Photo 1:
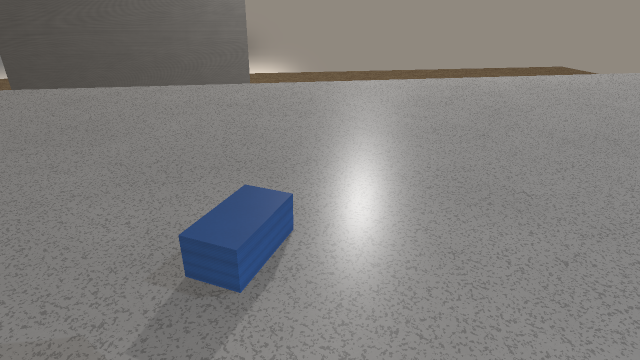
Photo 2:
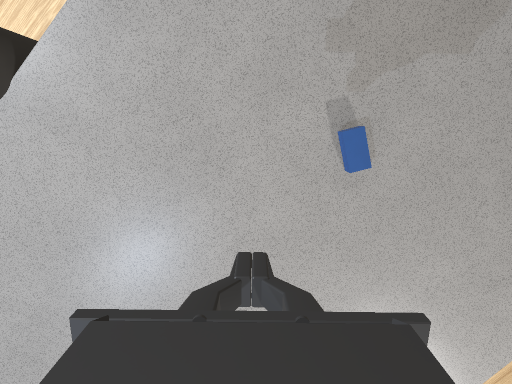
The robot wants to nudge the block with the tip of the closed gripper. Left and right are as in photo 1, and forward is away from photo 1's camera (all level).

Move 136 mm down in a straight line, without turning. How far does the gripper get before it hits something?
All the way
